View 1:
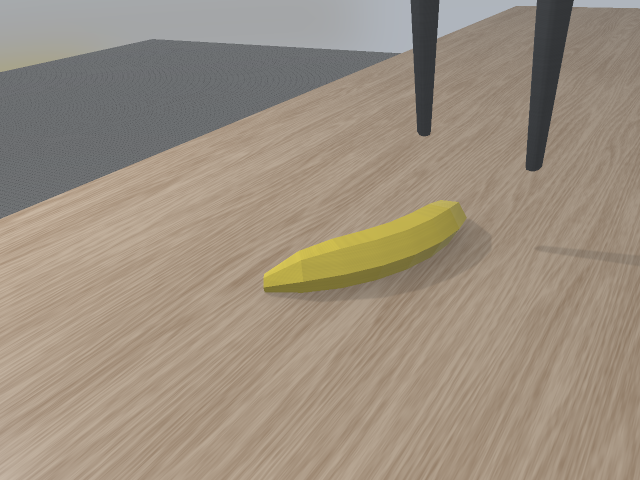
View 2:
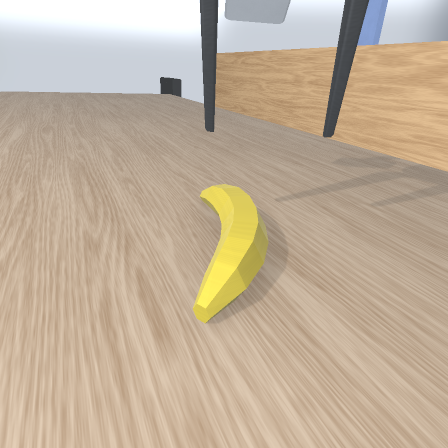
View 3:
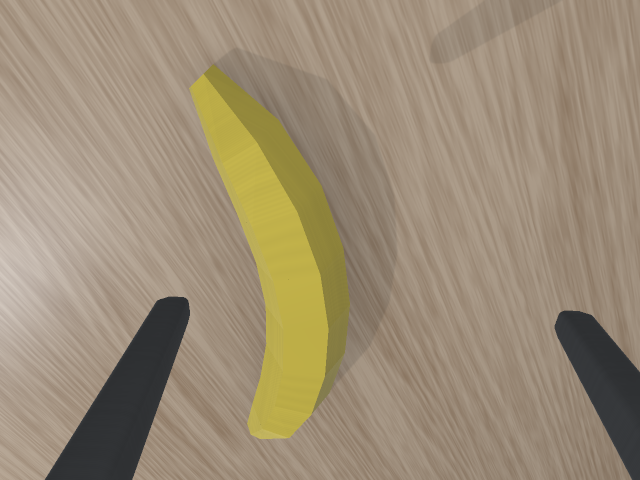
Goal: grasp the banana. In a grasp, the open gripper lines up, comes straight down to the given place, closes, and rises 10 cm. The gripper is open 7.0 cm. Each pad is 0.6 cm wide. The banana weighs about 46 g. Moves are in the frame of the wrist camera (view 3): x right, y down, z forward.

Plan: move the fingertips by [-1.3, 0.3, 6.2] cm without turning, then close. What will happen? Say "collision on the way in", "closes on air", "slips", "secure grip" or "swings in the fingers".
secure grip
